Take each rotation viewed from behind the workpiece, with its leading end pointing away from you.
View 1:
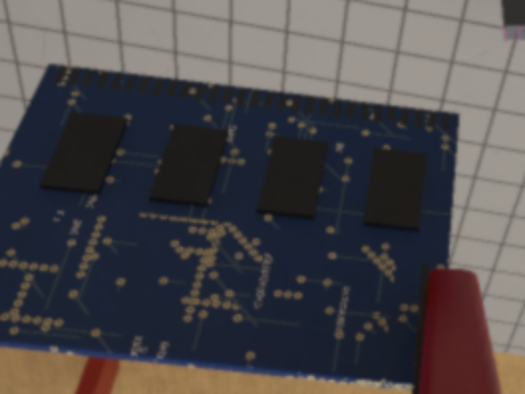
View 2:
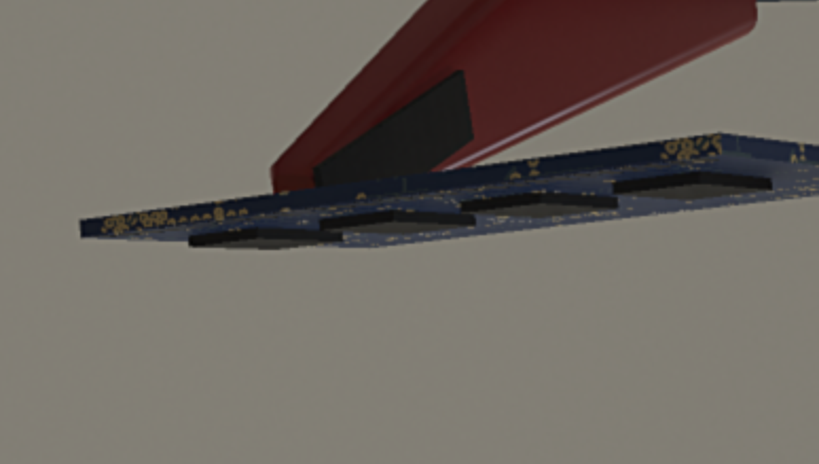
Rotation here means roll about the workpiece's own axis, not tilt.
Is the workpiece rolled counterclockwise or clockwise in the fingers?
clockwise
